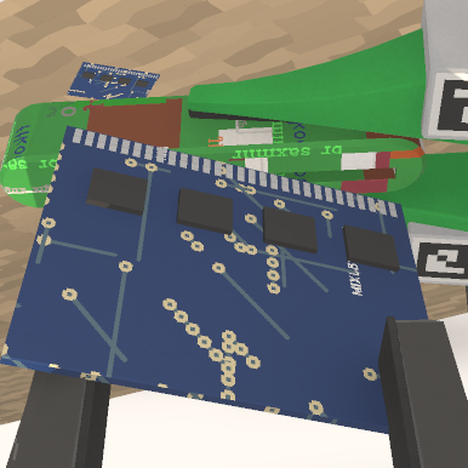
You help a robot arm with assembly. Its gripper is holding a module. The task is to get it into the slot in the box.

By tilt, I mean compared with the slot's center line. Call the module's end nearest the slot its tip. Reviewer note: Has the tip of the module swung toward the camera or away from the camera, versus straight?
The tip has swung 7° away from the camera.
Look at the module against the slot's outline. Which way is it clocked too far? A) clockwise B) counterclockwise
A
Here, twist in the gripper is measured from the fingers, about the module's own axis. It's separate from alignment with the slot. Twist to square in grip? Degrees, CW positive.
-18°
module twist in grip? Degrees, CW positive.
+18°
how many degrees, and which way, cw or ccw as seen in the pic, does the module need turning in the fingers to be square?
18° ccw
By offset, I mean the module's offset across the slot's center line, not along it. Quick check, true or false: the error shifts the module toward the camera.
True
